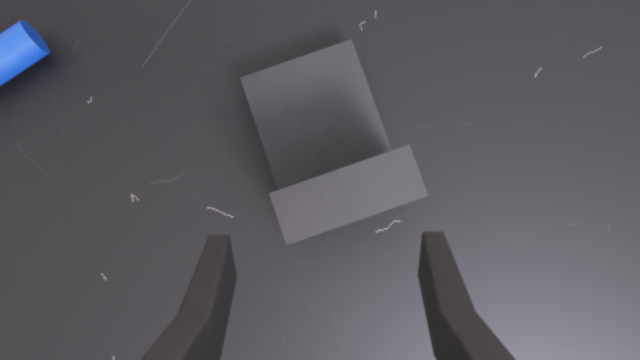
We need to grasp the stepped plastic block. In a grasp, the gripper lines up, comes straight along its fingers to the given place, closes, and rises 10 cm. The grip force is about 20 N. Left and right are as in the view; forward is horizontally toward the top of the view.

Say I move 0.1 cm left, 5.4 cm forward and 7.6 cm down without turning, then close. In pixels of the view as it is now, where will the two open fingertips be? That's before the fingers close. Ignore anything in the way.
(268, 111) and (383, 109)

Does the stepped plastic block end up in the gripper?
No.
